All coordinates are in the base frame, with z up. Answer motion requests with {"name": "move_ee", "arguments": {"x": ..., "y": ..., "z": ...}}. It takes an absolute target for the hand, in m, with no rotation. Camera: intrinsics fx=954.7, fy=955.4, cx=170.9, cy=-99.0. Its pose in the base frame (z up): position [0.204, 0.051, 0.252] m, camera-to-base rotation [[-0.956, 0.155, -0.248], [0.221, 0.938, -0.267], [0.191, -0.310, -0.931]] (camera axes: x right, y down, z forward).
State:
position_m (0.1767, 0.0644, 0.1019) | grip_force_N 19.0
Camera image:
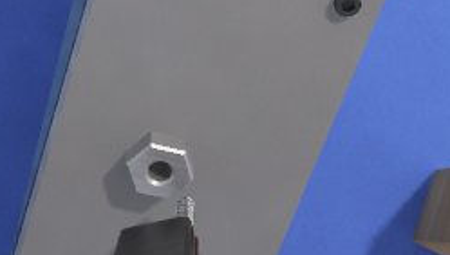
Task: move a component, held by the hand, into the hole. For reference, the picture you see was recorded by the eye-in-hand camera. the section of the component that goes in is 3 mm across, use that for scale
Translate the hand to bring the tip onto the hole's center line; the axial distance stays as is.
{"name": "move_ee", "arguments": {"x": 0.1805, "y": 0.0598, "z": 0.1042}}

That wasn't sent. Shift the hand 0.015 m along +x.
{"name": "move_ee", "arguments": {"x": 0.1917, "y": 0.0644, "z": 0.1019}}
